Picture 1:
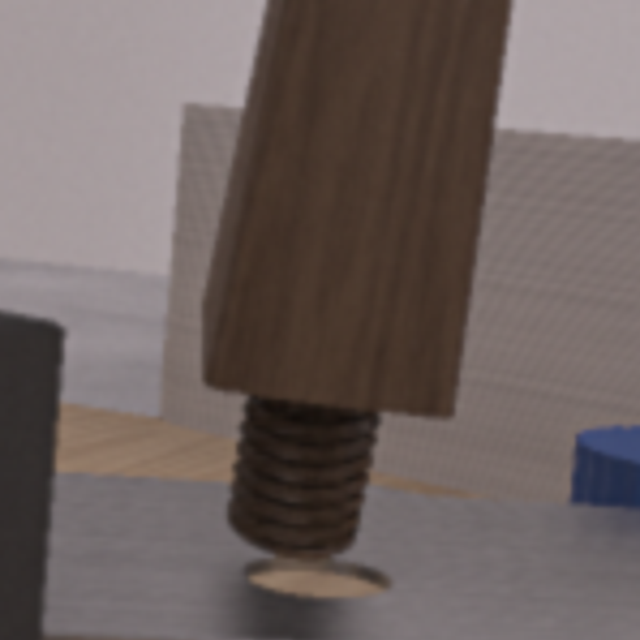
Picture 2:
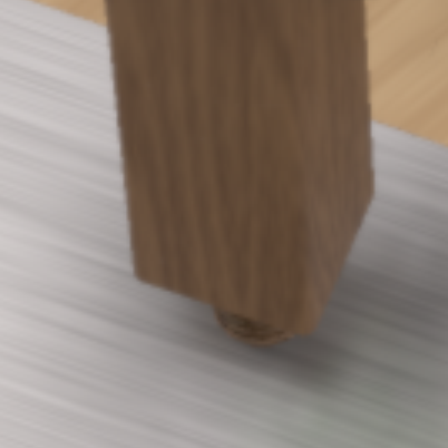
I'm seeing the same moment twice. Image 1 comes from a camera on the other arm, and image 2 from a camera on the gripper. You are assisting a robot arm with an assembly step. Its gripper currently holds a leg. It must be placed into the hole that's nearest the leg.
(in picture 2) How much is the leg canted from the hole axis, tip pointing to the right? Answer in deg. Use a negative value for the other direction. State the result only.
-6

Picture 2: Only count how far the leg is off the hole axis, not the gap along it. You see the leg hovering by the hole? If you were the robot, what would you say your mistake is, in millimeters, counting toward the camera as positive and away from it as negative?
+9 mm

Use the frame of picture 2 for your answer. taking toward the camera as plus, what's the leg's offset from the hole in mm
+9 mm

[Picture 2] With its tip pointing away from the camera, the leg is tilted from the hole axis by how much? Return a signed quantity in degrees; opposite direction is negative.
-14

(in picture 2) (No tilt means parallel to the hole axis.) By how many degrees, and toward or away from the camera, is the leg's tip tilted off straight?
14 degrees, toward the camera.
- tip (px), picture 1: (291,528)
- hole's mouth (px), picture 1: (317,576)
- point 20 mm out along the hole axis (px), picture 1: (332,396)
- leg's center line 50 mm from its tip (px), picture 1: (364,116)
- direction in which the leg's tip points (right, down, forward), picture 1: [-0.16, 0.95, 0.27]
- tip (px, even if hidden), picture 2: (262,303)
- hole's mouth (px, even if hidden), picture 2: (272,246)
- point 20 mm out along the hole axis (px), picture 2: (263,208)
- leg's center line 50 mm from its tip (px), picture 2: (247,111)
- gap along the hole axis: 3 mm
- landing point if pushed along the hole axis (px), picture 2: (263,307)
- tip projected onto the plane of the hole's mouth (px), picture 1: (289,552)
